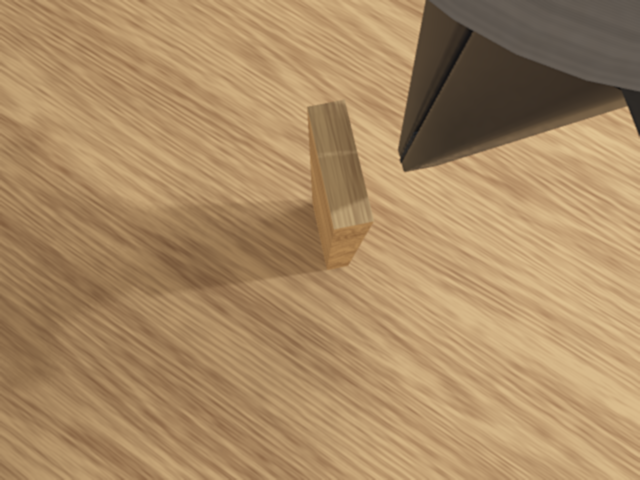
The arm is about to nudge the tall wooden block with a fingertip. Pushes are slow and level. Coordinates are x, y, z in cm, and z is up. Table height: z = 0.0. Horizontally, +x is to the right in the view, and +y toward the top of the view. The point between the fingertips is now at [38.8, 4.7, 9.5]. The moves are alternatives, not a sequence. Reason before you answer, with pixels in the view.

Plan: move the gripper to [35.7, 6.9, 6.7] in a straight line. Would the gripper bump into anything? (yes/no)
Path of the gripper's tip: [416, 158] to [321, 134]
Height above the table: 9.5 cm to 6.7 cm
After 2.7 cm, a finger hits the tall wooden block at [354, 140].
Answer: yes

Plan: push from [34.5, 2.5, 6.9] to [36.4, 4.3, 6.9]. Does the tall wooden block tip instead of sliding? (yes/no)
Center of mass: [333, 208]
Path: [289, 238] to [340, 192]
The push is 6.9 cm up, and the edge of the base is 0.7 cm past the center of mass.
Tipping takes table friction over about 0.1, and most tables have more.
Answer: yes
